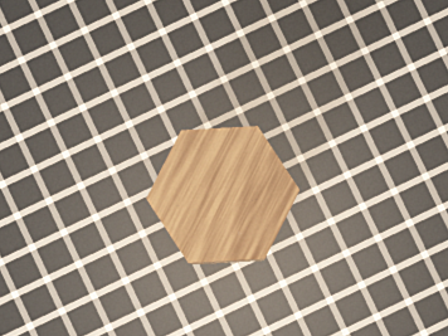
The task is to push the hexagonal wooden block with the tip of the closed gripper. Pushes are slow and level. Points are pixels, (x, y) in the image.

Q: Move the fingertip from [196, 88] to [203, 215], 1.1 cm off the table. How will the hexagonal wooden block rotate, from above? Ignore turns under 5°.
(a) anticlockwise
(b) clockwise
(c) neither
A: a
